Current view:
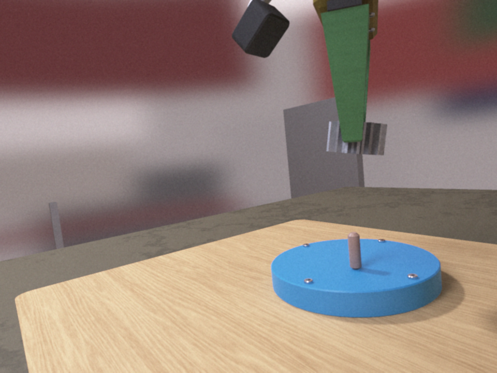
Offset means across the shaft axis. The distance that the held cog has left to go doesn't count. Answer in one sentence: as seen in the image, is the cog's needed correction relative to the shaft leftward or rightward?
Its needed correction is leftward.
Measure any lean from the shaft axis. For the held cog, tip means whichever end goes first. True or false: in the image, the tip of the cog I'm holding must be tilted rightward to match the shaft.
True
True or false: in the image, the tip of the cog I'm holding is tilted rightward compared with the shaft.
False
